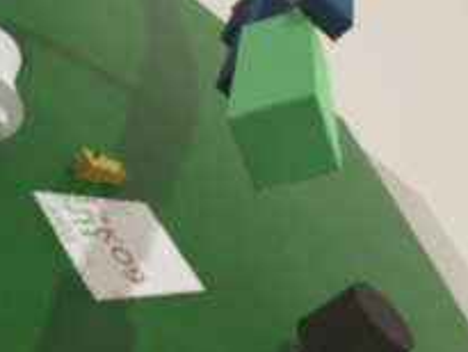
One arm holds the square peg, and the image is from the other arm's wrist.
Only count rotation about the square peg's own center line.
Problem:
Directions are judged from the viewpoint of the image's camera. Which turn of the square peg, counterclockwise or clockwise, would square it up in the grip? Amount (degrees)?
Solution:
28° counterclockwise
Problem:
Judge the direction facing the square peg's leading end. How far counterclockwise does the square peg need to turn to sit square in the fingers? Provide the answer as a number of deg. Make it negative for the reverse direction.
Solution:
28
